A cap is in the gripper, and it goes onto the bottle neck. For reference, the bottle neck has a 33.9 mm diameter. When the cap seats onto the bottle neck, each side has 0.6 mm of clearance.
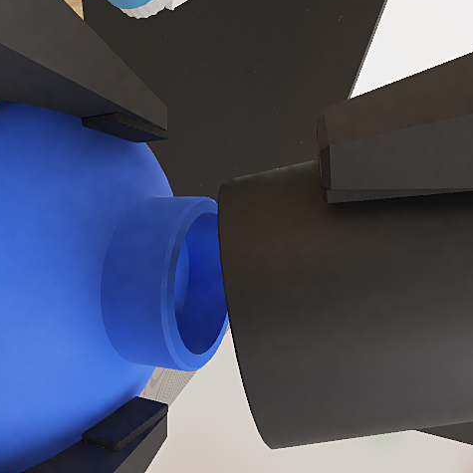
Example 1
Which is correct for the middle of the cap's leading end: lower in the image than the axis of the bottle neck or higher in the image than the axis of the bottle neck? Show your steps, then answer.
Leading end at (251,302), bottle neck at (208,281)
Gap along the axis ≈ 12.4 mm
Pushed straight on, it lands at (181,297)
Its miss has a component of 17.8 px down in the image
Scale that way ≈ 5.51 px/mm
Offset = 17.8 / 5.51 = 3.2 mm
Answer: Lower
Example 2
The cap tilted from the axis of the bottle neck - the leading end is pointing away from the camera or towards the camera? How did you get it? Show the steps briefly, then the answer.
If it were straight, the cap would be seen about 74° from end-on
It's seen about 82° from end-on
Its back end leans 82 - 74 = 8° away from the camera, so its leading end points towards the camera
Answer: Towards
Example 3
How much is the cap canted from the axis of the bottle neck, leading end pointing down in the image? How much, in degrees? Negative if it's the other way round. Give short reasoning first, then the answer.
Leading end at (251,302)
20 mm back along its center line: (378,279)
If it were straight, that would be at (386,313)
The difference has a component of 34.4 px up in the image
At about 6.89 px/mm, that's 34.4 / 6.89 = 5.0 mm
Its back end leans asin(5.0 / 20) = 14° that way, so its leading end points down in the image
Answer: 14
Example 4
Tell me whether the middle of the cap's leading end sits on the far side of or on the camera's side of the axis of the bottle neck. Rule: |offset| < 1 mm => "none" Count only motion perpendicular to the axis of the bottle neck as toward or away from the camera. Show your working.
Leading end at (251,302), bottle neck at (208,281)
Gap along the axis ≈ 12.4 mm
Pushed straight on, it lands at (181,297)
Its miss has a component of 25.1 px towards the camera
Scale that way ≈ 2.32 px/mm
Offset = 25.1 / 2.32 = 10.8 mm
Answer: Camera's side
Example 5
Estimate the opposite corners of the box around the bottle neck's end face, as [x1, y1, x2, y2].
[166, 200, 235, 367]
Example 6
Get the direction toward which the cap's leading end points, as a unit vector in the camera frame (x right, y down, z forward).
[-0.97, 0.21, 0.11]
